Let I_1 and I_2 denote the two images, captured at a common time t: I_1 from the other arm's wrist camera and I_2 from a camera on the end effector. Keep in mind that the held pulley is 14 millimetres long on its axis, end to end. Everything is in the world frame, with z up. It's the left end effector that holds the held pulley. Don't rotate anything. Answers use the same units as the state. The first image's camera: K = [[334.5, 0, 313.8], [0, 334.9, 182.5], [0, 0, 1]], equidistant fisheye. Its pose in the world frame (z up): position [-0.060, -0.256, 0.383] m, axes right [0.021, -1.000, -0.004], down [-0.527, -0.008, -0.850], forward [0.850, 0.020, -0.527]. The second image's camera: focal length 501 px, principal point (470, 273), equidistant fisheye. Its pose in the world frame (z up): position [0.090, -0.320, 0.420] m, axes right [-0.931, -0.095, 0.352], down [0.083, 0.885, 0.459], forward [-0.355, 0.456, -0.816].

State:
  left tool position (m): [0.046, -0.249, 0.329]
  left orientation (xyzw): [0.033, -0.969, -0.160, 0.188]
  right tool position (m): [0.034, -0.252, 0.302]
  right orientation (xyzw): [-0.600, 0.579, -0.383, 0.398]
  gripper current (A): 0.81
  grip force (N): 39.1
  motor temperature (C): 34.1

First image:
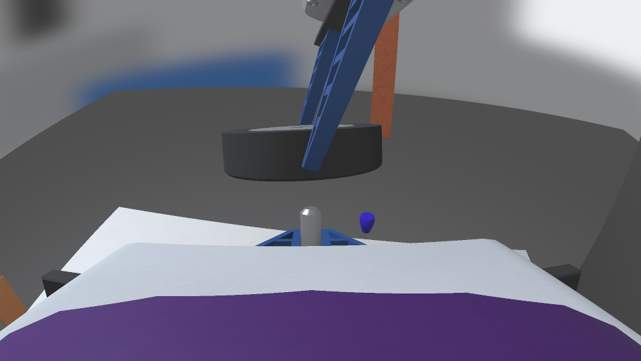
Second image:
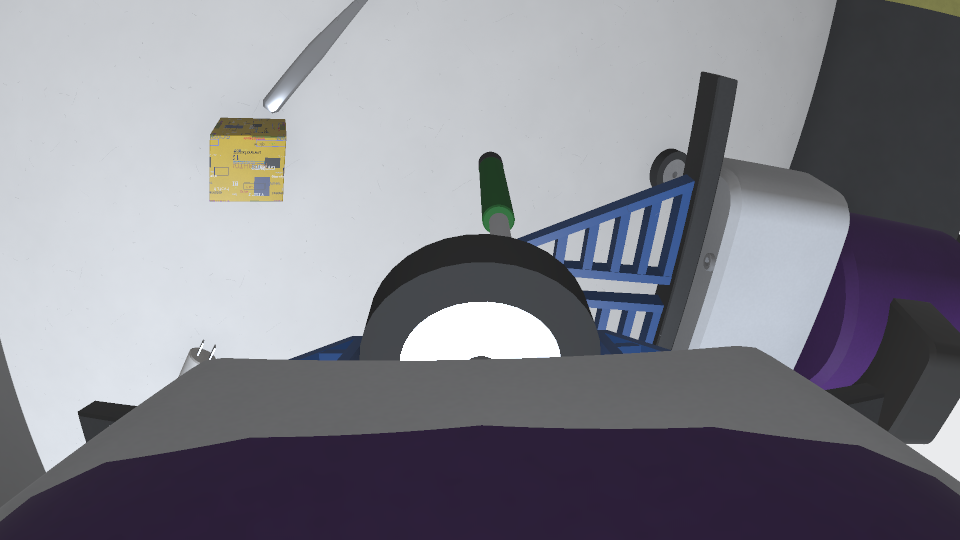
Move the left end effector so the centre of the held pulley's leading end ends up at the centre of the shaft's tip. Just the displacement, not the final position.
[-0.012, -0.003, -0.009]
